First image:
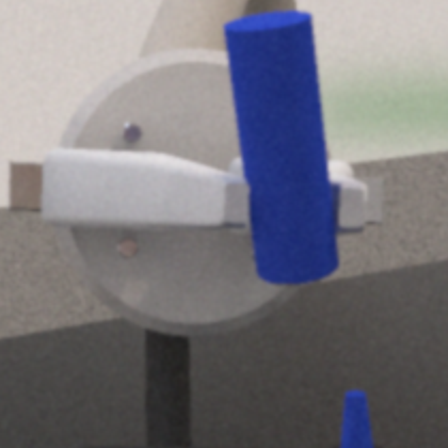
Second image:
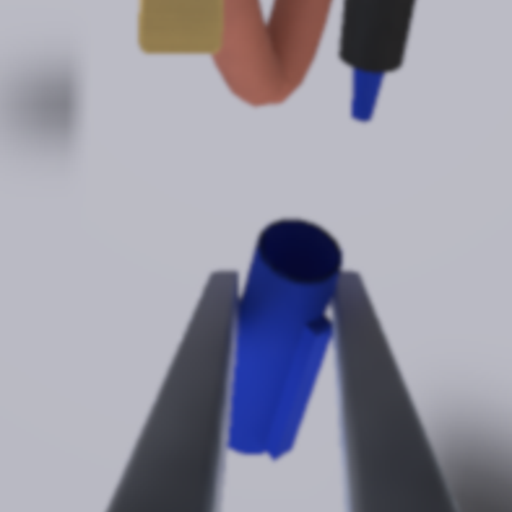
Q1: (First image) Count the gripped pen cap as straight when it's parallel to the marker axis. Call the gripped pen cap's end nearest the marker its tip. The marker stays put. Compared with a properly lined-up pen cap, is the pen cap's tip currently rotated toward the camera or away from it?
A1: The tip is rotated 9.3° away from the camera.

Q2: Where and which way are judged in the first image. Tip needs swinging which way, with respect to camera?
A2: Toward the camera.

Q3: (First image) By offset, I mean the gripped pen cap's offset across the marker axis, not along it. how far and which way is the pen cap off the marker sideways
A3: 8 mm left

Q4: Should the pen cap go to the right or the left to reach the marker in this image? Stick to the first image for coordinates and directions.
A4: The right

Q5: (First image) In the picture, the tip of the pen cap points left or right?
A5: right

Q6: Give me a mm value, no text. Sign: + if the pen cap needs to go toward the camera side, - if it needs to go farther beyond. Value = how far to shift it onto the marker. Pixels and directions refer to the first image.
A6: 6

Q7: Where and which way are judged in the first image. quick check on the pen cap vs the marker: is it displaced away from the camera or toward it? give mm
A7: away from the camera, 6 mm
